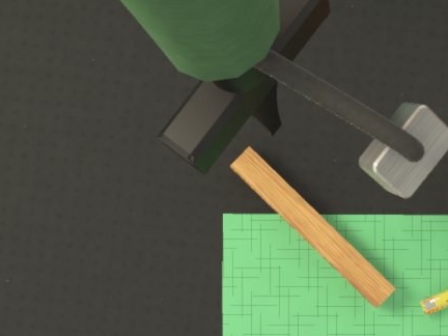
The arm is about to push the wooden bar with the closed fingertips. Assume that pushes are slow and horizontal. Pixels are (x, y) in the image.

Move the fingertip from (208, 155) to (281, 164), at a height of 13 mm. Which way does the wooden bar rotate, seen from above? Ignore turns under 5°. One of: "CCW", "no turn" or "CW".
CW
